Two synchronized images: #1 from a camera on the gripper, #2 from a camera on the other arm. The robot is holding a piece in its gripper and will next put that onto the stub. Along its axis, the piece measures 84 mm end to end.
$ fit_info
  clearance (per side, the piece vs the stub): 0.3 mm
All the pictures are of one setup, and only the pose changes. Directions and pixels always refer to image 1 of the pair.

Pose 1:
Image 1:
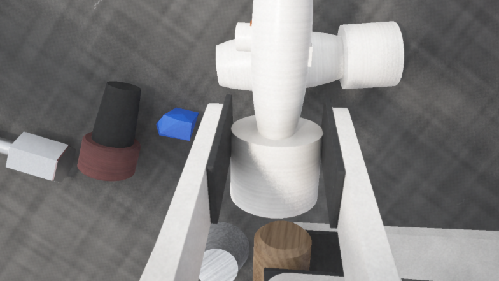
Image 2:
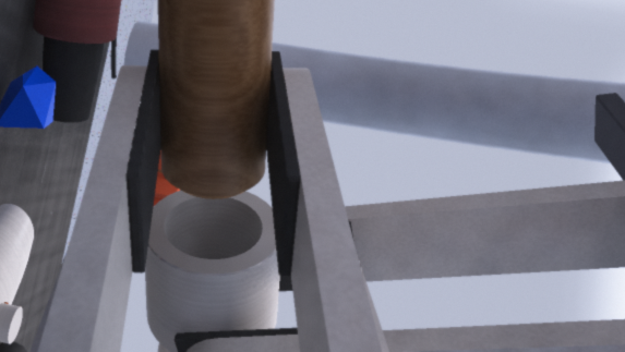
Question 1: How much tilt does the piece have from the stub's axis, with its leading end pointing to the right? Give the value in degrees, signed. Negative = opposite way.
0

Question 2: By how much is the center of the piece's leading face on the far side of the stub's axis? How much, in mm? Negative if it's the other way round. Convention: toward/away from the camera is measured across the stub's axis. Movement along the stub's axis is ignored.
0

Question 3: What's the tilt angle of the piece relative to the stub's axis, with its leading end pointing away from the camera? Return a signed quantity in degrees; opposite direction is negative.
0
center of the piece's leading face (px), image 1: (273, 193)
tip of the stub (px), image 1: (283, 234)
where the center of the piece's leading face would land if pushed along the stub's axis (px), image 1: (271, 233)
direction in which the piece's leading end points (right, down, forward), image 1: [-0.04, 0.95, 0.31]

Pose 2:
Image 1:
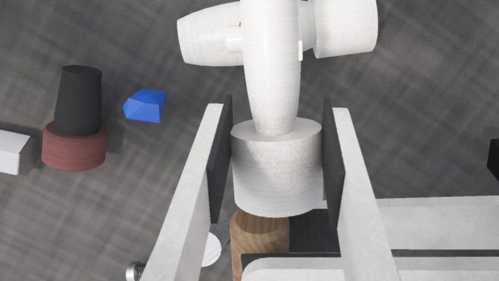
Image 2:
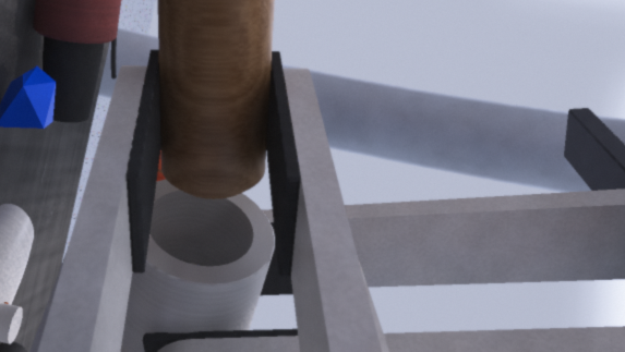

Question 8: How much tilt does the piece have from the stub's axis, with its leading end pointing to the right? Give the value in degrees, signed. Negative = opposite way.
2

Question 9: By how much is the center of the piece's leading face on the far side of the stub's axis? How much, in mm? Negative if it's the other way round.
2

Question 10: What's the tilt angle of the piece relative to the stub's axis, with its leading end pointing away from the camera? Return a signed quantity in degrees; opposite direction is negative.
-10
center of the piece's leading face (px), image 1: (278, 196)
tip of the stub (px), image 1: (259, 217)
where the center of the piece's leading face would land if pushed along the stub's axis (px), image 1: (278, 214)
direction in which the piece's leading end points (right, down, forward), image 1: [0.05, 0.97, 0.22]
